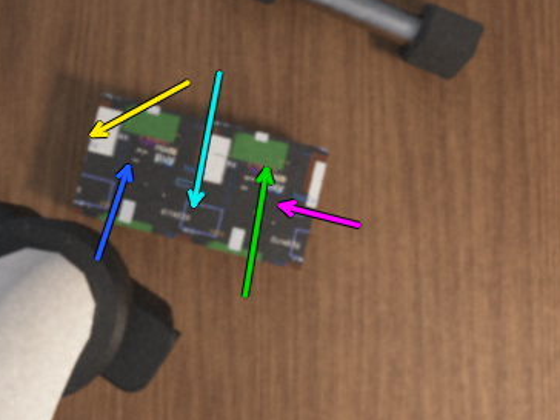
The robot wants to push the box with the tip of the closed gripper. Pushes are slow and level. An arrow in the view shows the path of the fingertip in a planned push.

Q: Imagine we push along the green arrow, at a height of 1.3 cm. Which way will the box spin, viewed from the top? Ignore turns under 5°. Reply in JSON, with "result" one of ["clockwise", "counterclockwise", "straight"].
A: {"result": "counterclockwise"}
